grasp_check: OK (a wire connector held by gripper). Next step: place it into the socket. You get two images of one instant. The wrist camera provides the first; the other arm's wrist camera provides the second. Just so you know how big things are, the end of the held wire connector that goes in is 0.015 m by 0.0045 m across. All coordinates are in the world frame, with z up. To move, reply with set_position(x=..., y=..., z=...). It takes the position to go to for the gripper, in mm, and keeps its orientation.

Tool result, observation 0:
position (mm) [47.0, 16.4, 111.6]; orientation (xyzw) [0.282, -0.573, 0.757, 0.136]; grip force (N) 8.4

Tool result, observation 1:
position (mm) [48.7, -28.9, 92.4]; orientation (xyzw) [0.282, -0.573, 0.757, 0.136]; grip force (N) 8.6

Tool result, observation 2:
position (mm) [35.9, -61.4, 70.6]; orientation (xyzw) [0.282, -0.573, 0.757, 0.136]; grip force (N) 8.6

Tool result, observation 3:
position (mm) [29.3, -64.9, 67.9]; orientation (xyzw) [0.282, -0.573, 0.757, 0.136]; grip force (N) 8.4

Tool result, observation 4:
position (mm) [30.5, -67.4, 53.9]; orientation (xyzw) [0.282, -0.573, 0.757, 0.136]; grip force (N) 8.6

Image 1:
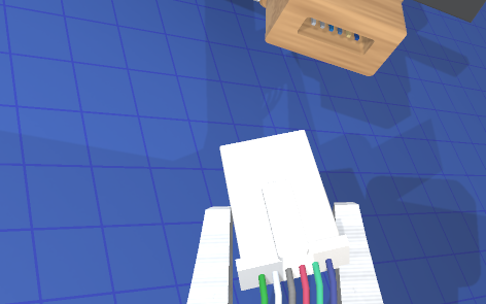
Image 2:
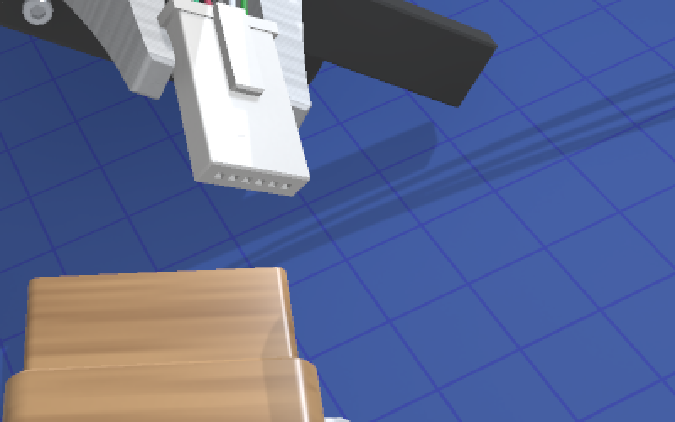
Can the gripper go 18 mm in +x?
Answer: set_position(x=48.5, y=-67.4, z=53.9)
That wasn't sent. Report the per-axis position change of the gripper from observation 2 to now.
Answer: [-5.4, -6.0, -16.7]
